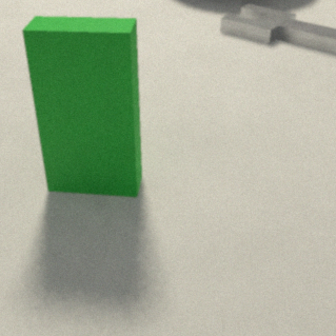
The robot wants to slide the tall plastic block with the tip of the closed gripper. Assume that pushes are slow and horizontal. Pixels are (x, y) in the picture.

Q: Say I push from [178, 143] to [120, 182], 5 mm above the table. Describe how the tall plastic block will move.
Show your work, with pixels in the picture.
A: In the picture, it goes mostly left.
The center of mass is at [88, 111]. Projected to the push's height, it's at [94, 175].
The push's line passes below the center of mass.
Pushing left, below the center of mass, turns it clockwise.
Answer: It slides, and turns clockwise by about 25° (seen from above).
